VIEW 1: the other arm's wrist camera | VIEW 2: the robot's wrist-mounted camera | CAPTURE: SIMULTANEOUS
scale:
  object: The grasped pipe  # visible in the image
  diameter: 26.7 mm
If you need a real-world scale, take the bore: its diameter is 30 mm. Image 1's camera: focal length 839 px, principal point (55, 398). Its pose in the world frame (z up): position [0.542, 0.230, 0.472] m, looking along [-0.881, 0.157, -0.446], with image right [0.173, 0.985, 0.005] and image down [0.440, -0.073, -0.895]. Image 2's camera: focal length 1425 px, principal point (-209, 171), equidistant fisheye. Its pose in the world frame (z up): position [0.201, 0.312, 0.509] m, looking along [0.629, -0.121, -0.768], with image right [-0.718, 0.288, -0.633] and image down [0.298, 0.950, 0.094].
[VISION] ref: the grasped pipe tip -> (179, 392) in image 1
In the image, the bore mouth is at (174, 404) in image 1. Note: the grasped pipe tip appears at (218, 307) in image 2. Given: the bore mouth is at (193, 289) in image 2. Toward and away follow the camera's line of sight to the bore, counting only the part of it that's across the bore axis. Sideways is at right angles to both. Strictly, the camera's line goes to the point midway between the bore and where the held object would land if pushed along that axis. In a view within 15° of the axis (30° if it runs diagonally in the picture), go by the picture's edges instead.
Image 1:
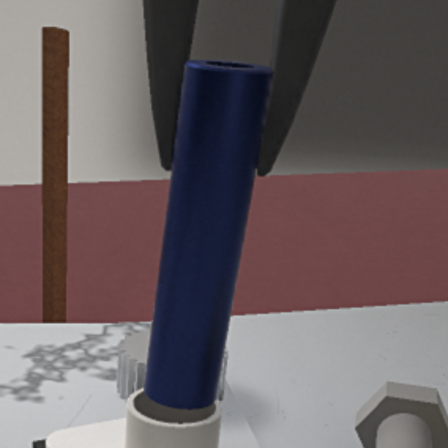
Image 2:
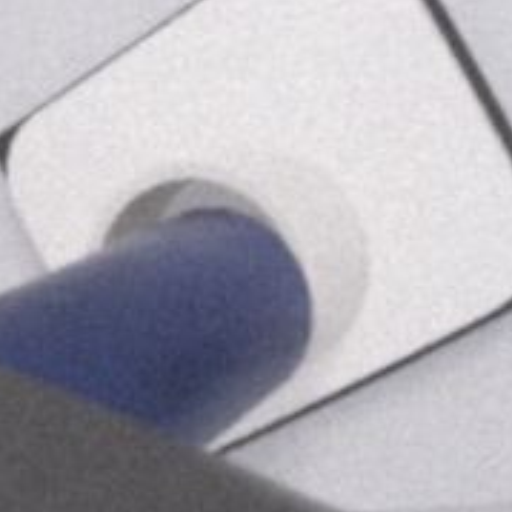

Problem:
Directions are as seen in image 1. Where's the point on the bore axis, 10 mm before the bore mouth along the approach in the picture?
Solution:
(176, 379)
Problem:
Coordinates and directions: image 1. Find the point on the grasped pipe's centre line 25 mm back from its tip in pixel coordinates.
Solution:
(189, 329)
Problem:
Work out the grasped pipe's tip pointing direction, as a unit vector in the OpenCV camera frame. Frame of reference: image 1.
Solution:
[-0.07, 0.88, 0.46]
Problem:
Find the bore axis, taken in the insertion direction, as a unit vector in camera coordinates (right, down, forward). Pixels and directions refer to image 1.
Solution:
[0.00, 0.89, 0.45]
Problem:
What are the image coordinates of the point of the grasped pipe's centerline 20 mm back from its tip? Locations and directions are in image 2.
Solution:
(152, 348)
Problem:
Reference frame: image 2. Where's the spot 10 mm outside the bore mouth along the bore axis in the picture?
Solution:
(163, 302)
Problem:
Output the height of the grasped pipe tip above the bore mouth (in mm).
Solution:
2.8
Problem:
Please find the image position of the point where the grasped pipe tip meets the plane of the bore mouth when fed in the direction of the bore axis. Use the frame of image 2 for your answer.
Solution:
(225, 304)
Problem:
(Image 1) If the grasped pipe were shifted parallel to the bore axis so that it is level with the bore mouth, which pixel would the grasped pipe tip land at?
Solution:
(179, 399)
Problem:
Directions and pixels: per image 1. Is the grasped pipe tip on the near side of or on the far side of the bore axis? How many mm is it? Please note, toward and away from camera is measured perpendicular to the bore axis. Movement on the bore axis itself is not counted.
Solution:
4.7 mm to the far side
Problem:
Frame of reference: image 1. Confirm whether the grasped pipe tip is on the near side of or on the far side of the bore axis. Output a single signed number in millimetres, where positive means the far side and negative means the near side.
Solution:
4.7
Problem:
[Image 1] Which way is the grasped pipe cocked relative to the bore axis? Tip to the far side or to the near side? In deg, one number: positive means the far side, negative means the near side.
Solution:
0
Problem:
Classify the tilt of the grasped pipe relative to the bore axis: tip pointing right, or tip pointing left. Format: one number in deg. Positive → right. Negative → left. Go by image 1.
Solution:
-4
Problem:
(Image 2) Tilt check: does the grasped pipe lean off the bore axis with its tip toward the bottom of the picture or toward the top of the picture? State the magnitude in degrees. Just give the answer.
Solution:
3 degrees up
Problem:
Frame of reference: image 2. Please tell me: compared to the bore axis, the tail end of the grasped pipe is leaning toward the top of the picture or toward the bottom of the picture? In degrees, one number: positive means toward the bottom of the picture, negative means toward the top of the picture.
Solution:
3
